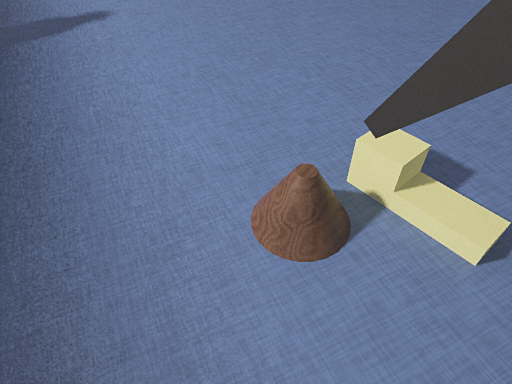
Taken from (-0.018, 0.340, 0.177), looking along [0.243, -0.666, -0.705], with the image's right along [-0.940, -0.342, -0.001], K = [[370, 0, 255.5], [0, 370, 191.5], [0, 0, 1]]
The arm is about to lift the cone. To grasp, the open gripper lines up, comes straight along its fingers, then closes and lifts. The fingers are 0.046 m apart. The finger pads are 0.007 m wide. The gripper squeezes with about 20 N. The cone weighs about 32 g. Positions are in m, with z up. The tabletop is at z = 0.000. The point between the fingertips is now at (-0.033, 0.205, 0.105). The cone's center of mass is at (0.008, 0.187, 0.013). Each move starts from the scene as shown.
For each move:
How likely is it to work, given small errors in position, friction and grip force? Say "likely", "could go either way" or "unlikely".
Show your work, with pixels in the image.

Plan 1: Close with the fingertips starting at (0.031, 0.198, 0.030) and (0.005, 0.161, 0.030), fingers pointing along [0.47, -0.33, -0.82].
Open fingertips: (259, 189) and (320, 159)
Their height above the table: 0.030 m
Way in: clear.
The fingers overlap it by 0.018 m from their tips.
They meet a corner or a slope.
That's too steep for friction to hold.
Answer: unlikely

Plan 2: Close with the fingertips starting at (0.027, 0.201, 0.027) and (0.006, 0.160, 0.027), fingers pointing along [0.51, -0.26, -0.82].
Open fingertips: (265, 197) and (317, 161)
Their height above the table: 0.027 m
Way in: clear.
The fingers overlap it by 0.021 m from their tips.
They meet a corner or a slope.
That's too steep for friction to hold.
Answer: unlikely
